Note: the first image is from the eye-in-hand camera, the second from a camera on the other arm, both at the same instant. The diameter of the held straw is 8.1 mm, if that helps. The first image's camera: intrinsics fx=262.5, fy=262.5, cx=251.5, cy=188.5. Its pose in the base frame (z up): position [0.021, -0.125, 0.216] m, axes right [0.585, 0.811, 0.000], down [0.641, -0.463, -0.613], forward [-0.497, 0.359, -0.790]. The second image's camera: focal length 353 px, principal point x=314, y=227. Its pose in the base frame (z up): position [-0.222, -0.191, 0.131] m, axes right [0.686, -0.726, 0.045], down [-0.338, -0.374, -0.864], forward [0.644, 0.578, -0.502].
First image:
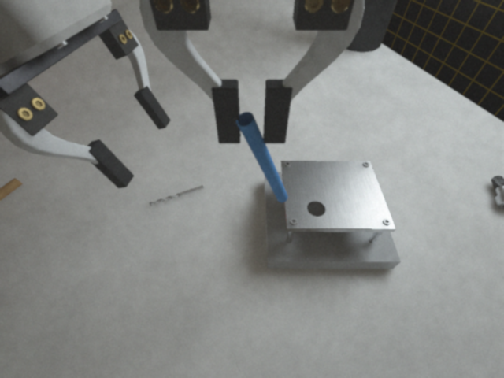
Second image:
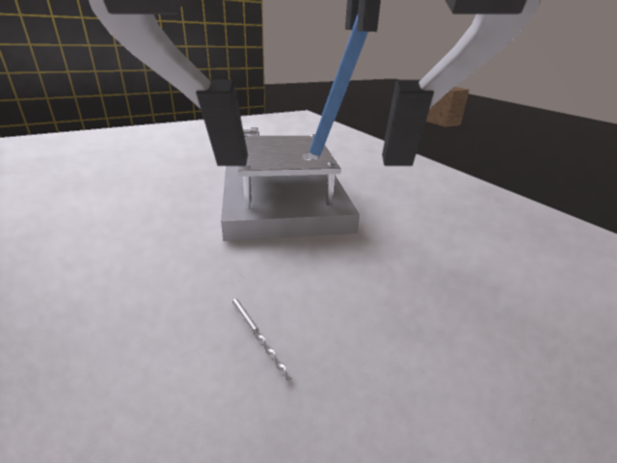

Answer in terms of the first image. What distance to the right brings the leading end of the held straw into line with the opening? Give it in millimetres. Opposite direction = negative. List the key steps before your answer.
Tip at x=282, y=197, opening at x=316, y=208
Gap along the axis ≈ 12.5 mm
Pushed straight in, it lands at x=281, y=206
Its miss has a component of 34.6 px to the left
Scale that way ≈ 1.31 px/mm
Offset = 34.6 / 1.31 = 26.4 mm
So: +26.4

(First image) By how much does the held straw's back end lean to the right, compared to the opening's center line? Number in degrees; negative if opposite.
-12

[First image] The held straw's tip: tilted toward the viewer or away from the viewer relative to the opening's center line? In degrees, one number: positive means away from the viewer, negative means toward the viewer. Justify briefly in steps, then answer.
Tip at x=282, y=197
50 mm back along its center line: x=266, y=164
If it were straight, that would be at x=290, y=147
The difference has a component of 17.9 px toward the viewer
At about 1.24 px/mm, that's 17.9 / 1.24 = 14.4 mm
Its back end leans asin(14.4 / 50) = 17° that way, so its tip points away from the viewer
So: +17
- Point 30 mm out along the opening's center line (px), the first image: x=324, y=184
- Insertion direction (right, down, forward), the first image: [0.00, 0.61, 0.79]
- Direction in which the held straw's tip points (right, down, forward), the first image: [0.28, 0.40, 0.87]
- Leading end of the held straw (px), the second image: x=315, y=152
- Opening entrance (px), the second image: x=309, y=156
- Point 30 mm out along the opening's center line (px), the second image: x=311, y=114
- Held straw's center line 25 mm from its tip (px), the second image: x=328, y=118
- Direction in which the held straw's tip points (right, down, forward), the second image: [-0.30, 0.68, 0.67]
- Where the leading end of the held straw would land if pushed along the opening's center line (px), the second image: x=314, y=170
